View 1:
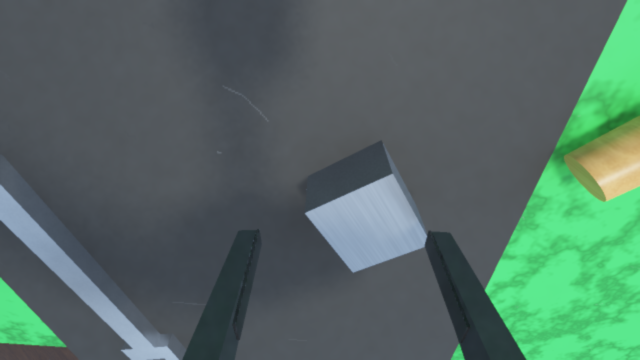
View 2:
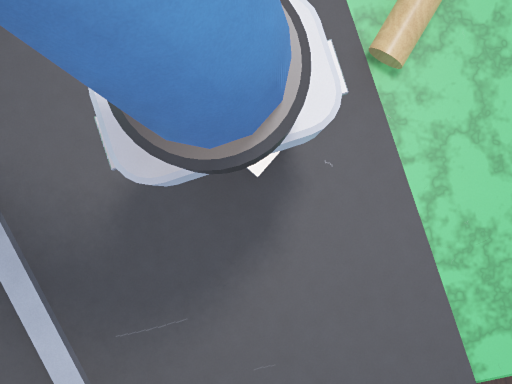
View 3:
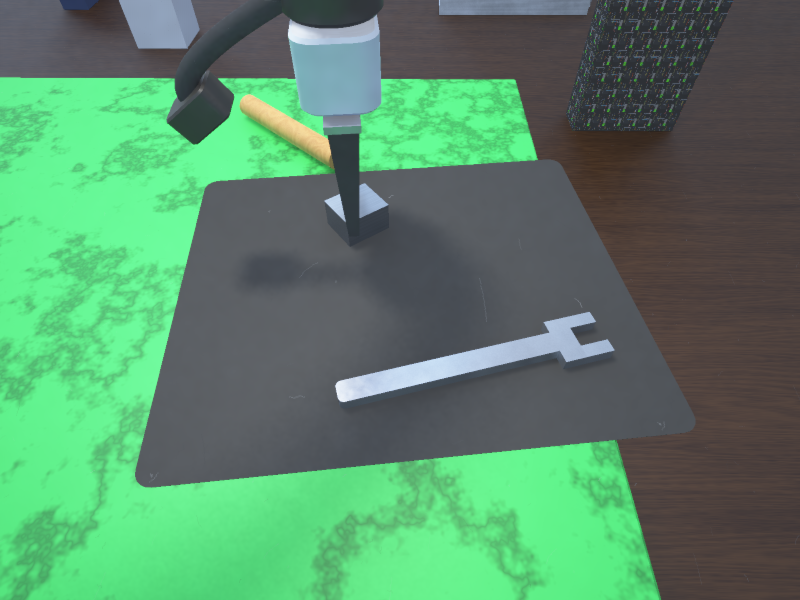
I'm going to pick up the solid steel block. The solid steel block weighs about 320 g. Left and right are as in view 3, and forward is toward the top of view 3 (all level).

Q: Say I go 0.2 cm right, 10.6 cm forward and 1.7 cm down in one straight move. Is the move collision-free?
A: No.
